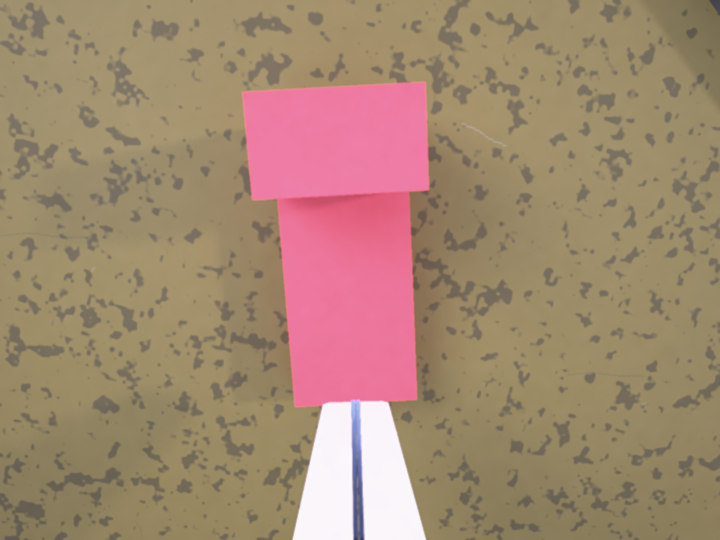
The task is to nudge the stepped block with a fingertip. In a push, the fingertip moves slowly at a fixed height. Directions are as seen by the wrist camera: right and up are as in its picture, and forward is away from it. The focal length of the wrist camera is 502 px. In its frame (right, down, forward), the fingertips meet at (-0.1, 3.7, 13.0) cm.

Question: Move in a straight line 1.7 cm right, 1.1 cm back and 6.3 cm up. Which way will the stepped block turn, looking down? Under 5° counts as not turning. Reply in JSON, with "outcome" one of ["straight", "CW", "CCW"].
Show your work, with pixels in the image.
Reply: The push goes from (355, 411) to (427, 158).
In the image, it goes mostly up.
The center of mass is at (345, 225). Projected to the push's height, it's at (343, 236).
The push's line passes right of the center of mass.
Pushing up, right of the center of mass, turns it counterclockwise.
Answer: {"outcome": "CCW"}

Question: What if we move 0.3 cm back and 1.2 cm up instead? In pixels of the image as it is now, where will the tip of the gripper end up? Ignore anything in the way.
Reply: (355, 369)

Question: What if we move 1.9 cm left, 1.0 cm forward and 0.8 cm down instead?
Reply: (289, 428)

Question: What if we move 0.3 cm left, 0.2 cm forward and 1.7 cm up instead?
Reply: (345, 344)

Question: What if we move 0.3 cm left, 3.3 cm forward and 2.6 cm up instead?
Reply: (348, 303)

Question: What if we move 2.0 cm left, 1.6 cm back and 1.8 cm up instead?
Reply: (266, 352)

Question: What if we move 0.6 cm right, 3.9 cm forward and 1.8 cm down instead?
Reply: (373, 432)
